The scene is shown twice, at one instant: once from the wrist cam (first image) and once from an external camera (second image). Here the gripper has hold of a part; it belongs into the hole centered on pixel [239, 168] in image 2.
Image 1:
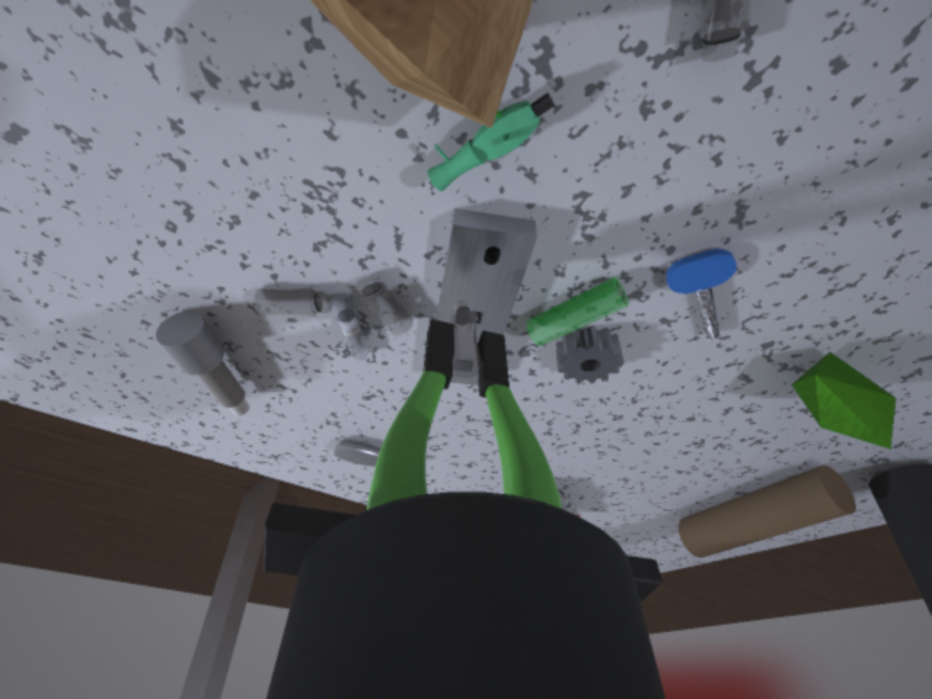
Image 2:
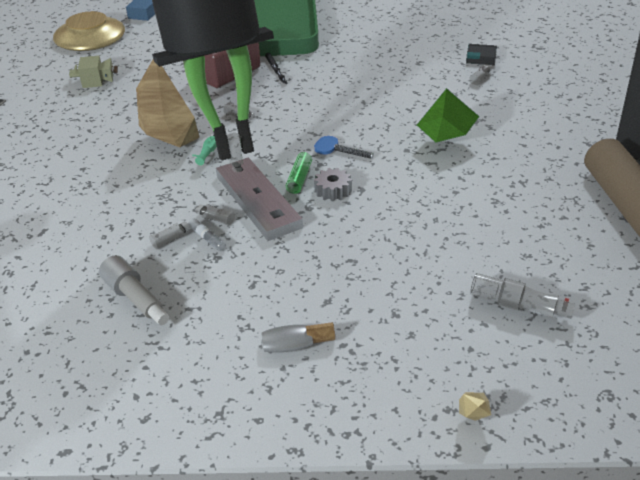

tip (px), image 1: (462, 307)
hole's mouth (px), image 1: (492, 255)
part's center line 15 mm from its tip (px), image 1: (464, 335)
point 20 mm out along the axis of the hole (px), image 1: (492, 295)
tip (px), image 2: (237, 170)
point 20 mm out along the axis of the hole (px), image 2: (236, 148)
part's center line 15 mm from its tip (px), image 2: (235, 153)
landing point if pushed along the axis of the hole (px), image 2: (238, 182)
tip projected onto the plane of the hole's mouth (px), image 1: (463, 285)
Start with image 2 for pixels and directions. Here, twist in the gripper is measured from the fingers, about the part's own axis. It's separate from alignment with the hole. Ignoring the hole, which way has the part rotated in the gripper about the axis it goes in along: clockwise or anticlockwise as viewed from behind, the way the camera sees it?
anticlockwise
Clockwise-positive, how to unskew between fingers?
+8°
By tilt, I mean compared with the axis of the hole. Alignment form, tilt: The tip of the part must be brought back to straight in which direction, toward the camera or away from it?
The tip must be brought back 6° away from the camera.
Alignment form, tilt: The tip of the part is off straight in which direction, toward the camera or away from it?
The tip is off straight by 6° toward the camera.
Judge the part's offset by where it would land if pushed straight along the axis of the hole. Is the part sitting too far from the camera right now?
No
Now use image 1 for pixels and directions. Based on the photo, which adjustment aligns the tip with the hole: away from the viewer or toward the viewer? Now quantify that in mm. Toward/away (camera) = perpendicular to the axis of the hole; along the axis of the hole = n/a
15.4 mm toward
